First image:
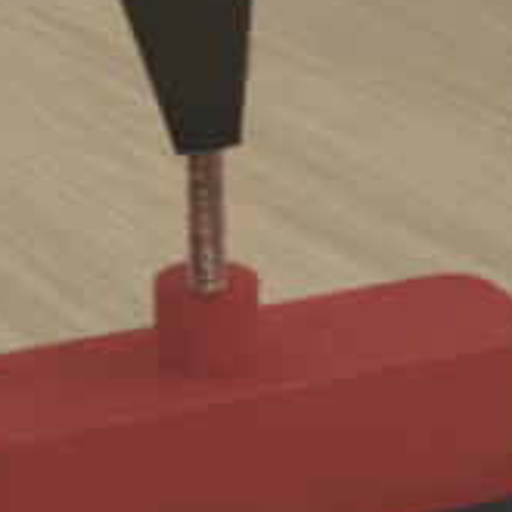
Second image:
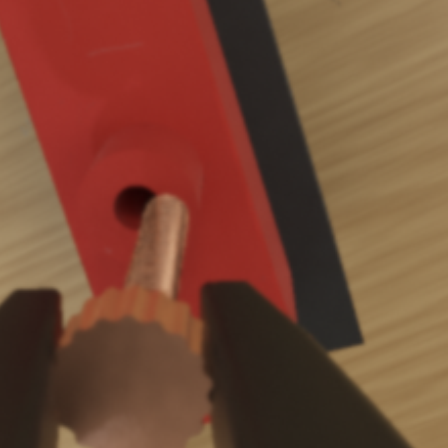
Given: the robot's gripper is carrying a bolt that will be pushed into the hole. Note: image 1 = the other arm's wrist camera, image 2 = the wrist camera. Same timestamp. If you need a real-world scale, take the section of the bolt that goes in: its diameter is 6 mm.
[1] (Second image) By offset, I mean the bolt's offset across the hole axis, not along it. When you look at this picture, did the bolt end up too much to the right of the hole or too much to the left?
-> right
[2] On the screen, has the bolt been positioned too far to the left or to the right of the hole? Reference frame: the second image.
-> It has been positioned too far to the right.
